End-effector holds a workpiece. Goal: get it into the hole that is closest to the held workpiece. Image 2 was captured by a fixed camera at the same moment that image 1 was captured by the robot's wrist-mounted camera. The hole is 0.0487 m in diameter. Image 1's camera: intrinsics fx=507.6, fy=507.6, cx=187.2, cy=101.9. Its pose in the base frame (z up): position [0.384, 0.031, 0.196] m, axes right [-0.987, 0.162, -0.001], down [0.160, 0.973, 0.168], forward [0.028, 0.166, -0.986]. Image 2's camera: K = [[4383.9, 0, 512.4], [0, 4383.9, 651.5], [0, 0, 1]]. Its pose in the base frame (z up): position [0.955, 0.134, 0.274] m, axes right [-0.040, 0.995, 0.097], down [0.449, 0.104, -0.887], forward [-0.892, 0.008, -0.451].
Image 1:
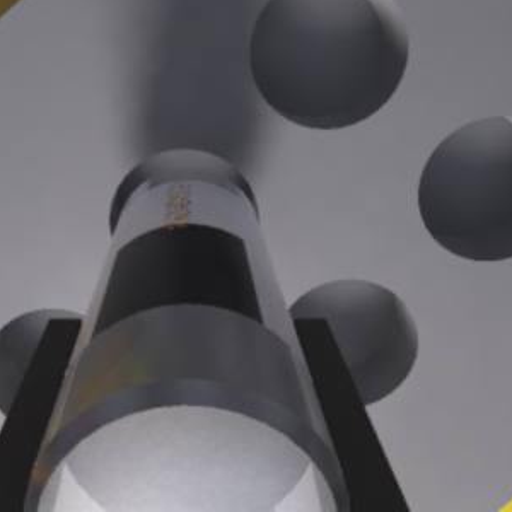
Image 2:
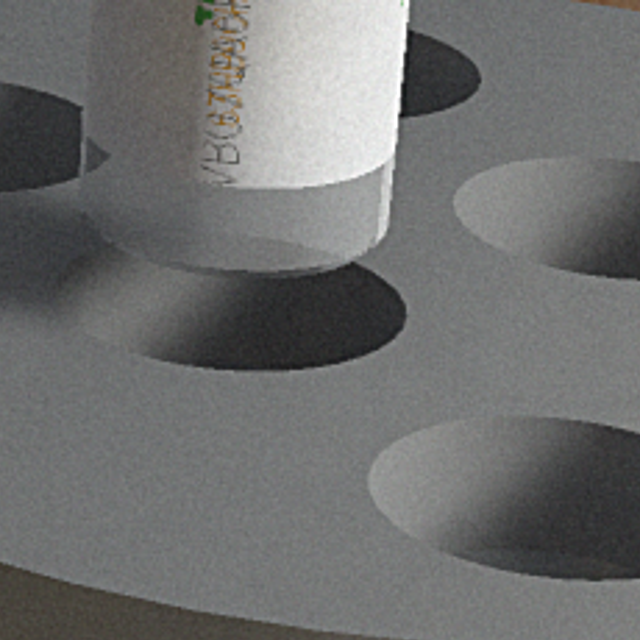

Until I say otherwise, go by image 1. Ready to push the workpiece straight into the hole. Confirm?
Yes. It's lined up and straight, so guide it straight in.
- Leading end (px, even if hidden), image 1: (188, 233)
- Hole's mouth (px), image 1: (184, 221)
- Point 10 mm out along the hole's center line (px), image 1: (184, 235)
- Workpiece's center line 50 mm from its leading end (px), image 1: (187, 335)
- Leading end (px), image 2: (232, 224)
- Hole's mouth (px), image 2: (231, 300)
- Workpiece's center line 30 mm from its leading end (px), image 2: (247, 15)
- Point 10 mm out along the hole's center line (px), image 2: (236, 232)
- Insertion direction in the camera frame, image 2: [-0.10, 0.89, 0.45]
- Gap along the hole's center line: 10.6 mm
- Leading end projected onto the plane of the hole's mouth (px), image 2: (227, 295)
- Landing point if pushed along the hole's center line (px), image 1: (188, 219)
